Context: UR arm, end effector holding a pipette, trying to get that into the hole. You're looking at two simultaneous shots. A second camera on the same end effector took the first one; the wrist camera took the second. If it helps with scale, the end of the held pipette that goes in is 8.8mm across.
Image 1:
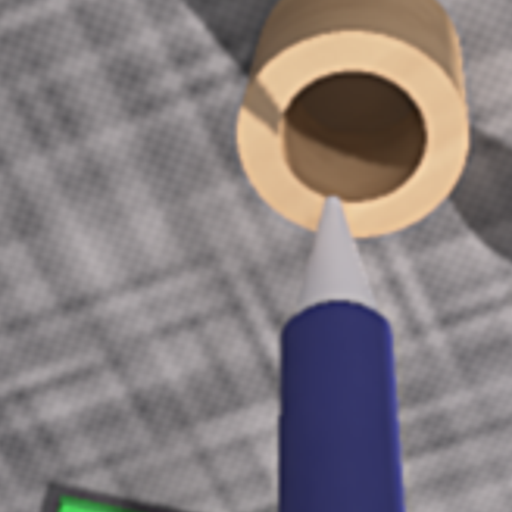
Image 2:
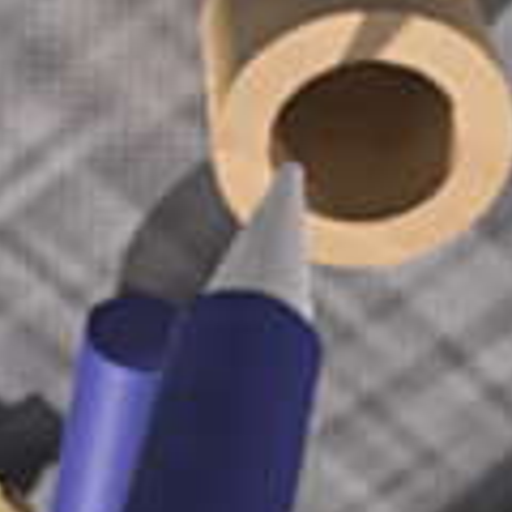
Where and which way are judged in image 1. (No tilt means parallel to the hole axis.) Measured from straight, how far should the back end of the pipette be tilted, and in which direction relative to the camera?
17°, toward the camera

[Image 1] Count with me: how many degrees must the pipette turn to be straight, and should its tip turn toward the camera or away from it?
17 degrees, away from the camera.

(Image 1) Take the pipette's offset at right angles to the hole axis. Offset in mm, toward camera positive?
-6 mm

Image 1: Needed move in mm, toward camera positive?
6 mm

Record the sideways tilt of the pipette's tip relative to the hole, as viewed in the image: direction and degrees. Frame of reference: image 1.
Left, 6°
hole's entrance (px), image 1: (353, 137)
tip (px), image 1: (332, 202)
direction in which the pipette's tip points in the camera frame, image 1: [-0.08, -0.61, 0.79]
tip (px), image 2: (291, 169)
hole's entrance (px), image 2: (365, 143)
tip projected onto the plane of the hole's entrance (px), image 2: (287, 145)
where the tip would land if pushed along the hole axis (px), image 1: (333, 186)

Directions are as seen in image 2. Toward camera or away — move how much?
1 mm away from the camera.

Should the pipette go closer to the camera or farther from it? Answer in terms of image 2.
Farther

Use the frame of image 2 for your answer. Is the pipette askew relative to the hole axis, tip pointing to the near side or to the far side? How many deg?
7° to the near side

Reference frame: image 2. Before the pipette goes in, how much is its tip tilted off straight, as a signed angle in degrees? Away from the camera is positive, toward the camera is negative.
-7°
